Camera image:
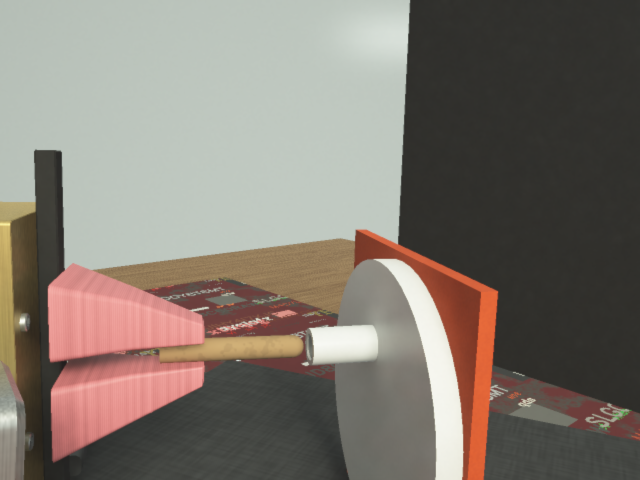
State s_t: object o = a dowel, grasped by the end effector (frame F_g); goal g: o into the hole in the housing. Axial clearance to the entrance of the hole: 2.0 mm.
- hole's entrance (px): (309, 346)
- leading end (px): (303, 345)
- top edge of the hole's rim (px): (308, 335)
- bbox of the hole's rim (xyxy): [306, 335, 312, 358]
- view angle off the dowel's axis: 80°
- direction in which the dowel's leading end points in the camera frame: [0.98, 0.00, 0.21]
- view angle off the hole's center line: 77°
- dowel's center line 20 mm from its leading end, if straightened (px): (244, 349)
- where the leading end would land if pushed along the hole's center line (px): (309, 345)
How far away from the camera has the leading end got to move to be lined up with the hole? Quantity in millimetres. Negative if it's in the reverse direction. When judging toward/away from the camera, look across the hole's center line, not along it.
-0.5
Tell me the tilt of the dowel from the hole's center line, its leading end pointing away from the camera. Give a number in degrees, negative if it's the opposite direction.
-2
